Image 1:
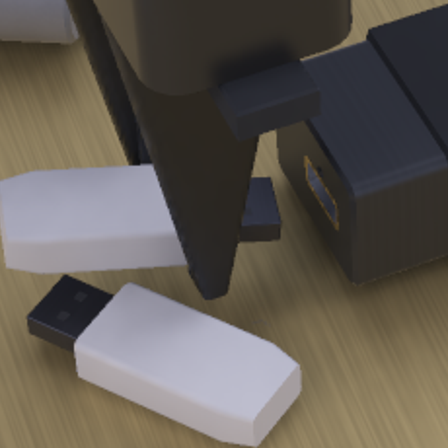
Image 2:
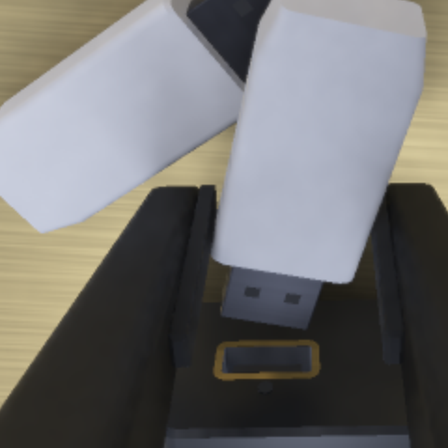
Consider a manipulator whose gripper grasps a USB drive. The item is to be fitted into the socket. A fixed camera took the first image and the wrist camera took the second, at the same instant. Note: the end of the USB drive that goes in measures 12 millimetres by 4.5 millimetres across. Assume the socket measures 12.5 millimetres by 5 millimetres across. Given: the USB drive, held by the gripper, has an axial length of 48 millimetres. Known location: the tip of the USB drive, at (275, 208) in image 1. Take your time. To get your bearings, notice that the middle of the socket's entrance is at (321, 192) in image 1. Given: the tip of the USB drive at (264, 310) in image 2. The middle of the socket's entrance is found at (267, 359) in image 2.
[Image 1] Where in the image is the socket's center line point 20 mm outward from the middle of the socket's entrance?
(217, 227)
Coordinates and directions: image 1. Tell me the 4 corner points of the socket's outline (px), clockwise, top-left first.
(307, 160), (335, 205), (336, 225), (308, 180)
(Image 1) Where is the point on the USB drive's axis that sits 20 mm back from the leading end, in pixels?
(162, 215)
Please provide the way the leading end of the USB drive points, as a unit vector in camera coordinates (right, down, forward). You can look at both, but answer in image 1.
[0.98, -0.06, 0.21]
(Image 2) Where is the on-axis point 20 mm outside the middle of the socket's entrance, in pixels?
(261, 245)
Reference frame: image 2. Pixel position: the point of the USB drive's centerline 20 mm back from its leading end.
(296, 203)
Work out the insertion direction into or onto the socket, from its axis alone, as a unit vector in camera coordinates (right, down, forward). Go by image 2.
[0.01, 0.89, 0.46]
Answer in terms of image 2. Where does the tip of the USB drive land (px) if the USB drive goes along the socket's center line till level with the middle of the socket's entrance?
(267, 359)
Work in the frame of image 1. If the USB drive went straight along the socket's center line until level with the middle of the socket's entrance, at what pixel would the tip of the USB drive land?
(321, 192)
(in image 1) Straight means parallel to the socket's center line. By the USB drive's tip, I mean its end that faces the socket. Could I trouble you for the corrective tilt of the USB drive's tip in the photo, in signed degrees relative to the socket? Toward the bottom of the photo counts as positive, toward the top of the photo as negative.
-15°
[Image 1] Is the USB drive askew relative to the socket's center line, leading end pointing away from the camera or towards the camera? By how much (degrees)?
4° towards
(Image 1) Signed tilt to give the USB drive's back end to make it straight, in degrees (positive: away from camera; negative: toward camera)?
-4°
